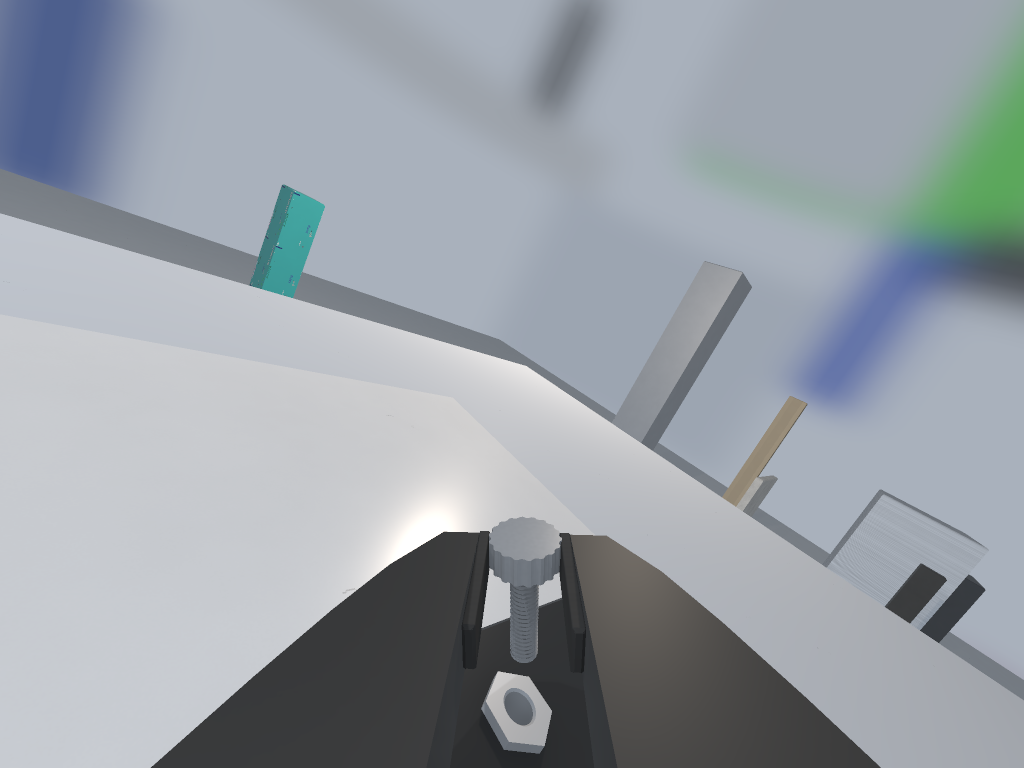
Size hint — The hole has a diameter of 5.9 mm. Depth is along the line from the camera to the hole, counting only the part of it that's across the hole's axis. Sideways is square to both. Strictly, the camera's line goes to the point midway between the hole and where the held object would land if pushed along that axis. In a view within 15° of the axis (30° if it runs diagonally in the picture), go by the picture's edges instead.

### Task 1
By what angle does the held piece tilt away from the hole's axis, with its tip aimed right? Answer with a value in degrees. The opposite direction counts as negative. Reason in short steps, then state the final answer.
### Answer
Tip at x=523, y=651
20 mm back along its center line: x=524, y=552
If it were straight, that would be at x=576, y=563
The difference has a component of 48.2 px left
At about 6.3 px/mm, that's 48.2 / 6.3 = 7.7 mm
Its rear end leans asin(7.7 / 20) = 23° that way, so its tip points right
Answer: 23
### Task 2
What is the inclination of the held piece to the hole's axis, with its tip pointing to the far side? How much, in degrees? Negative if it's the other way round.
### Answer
13
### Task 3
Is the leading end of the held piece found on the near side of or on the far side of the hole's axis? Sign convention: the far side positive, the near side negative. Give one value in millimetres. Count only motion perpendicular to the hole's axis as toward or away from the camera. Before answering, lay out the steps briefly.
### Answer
Tip at x=523, y=651, hole at x=519, y=706
Gap along the axis ≈ 11.7 mm
Pushed straight in, it lands at x=495, y=698
Its miss has a component of 11.9 px to the near side
Scale that way ≈ 4.54 px/mm
Offset = 11.9 / 4.54 = 2.6 mm
Answer: -2.6
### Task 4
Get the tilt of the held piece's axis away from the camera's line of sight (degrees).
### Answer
43°
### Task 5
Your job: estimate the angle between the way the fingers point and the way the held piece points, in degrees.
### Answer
90°
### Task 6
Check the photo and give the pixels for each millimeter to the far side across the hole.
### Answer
4.5
